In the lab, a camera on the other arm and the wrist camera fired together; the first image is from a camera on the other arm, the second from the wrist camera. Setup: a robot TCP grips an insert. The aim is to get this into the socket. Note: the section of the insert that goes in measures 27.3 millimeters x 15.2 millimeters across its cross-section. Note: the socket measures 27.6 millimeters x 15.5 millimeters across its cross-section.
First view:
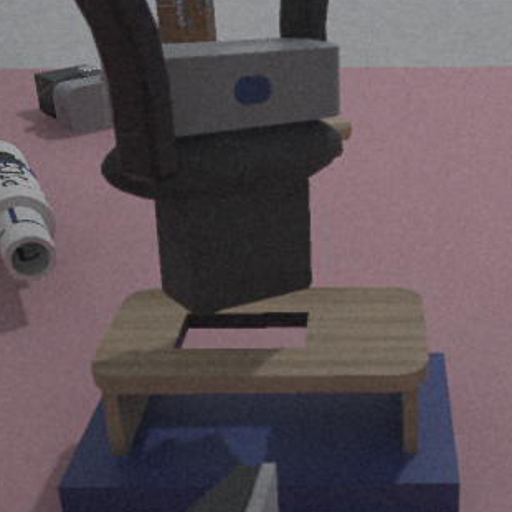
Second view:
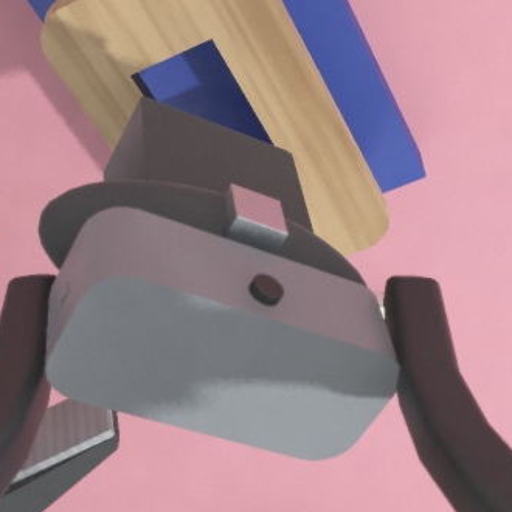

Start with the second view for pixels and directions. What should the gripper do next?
Tilt the insert's tail end 6° left and 3° away from the camera, pivoting on its tip. Roll it 36° clockwise, as seen from its tail end. Move the insert 1.7 mm right and 0.8 mm towards the camera. Then guide it straight in.
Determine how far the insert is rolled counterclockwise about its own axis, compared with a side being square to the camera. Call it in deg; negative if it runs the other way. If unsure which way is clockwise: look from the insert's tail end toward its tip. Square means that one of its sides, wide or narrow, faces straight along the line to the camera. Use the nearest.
-32
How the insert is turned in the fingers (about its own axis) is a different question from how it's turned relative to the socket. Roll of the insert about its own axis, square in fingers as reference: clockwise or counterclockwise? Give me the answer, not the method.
Clockwise
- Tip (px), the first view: (238, 291)
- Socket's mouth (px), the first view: (243, 329)
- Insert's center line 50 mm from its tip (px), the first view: (224, 51)
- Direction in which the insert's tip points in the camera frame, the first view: [-0.01, 0.94, 0.34]
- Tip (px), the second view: (197, 158)
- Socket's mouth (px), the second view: (209, 119)
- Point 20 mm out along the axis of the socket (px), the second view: (207, 190)
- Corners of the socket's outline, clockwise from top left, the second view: (130, 75), (211, 38), (283, 160), (206, 191)
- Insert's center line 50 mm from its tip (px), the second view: (228, 372)
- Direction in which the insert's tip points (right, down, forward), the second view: [-0.10, -0.60, 0.79]
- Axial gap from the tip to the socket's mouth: 10.4 mm
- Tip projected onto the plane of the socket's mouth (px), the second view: (199, 123)
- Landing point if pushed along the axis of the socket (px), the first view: (241, 334)
